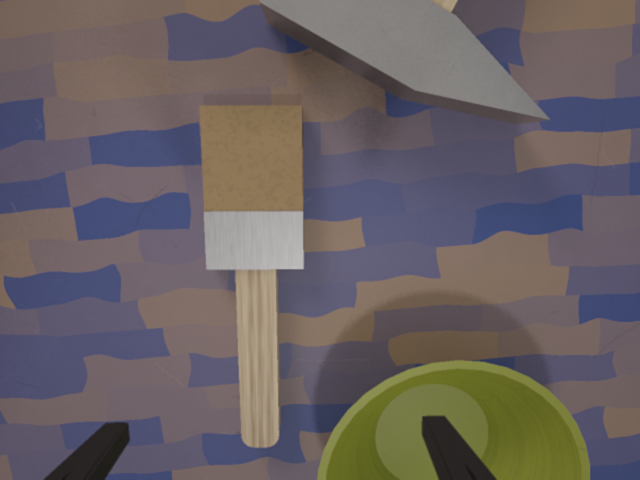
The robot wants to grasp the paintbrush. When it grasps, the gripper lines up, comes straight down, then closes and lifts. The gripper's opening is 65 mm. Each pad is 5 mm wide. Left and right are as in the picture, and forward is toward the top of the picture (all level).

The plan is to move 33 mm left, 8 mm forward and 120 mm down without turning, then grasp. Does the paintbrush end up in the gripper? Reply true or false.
false

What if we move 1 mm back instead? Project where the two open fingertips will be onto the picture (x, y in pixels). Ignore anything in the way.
[129, 434] and [421, 428]

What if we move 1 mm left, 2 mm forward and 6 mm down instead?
[135, 408] and [414, 402]

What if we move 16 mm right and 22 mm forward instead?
[195, 338] and [497, 332]

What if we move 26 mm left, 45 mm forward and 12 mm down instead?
[22, 222] and [305, 217]
